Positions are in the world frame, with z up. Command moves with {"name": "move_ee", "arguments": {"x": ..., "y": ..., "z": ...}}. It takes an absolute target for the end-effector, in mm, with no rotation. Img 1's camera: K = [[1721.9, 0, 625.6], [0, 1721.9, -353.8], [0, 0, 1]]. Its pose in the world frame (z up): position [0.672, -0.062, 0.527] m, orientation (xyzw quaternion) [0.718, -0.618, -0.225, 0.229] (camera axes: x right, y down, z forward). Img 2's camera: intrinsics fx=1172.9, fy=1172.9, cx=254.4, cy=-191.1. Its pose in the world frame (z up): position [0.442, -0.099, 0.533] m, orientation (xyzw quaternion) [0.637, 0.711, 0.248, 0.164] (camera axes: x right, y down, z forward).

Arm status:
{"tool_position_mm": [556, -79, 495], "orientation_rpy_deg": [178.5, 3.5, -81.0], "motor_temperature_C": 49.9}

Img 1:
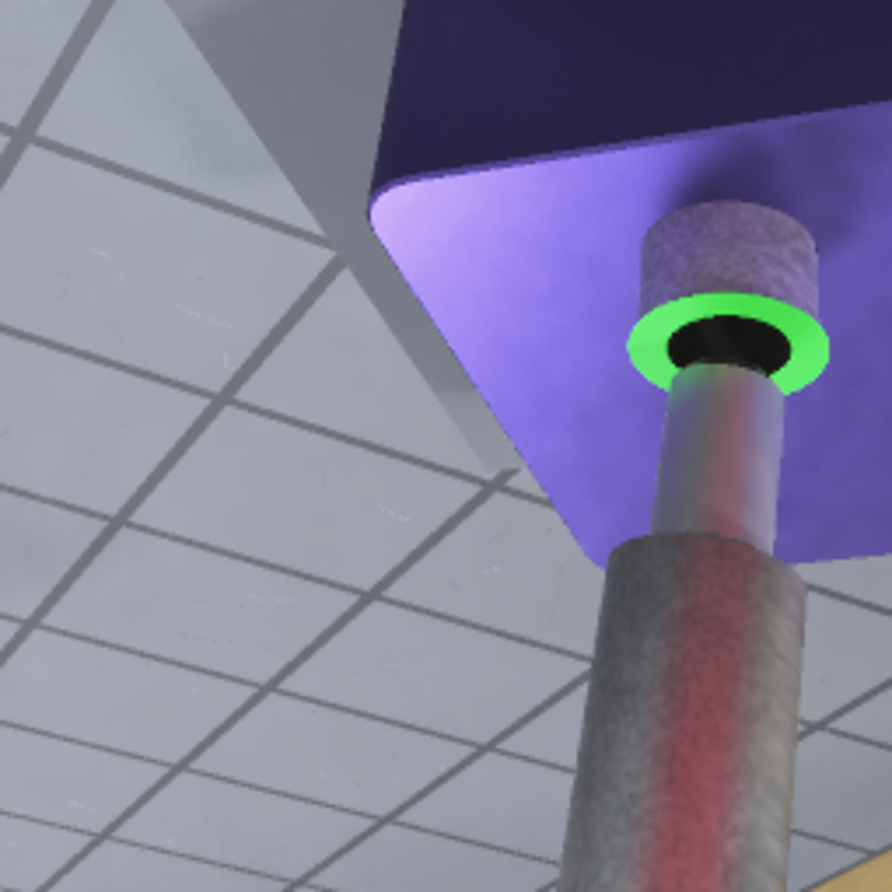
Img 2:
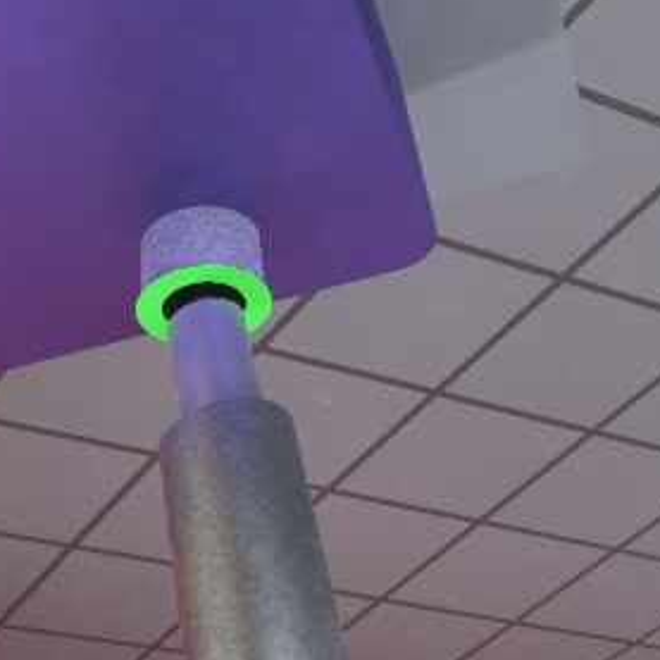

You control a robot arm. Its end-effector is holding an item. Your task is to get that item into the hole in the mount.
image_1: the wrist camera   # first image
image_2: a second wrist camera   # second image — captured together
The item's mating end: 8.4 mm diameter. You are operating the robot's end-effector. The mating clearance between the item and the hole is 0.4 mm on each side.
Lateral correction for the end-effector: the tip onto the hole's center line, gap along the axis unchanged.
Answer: {"name": "move_ee", "arguments": {"x": 557, "y": -79, "z": 495}}
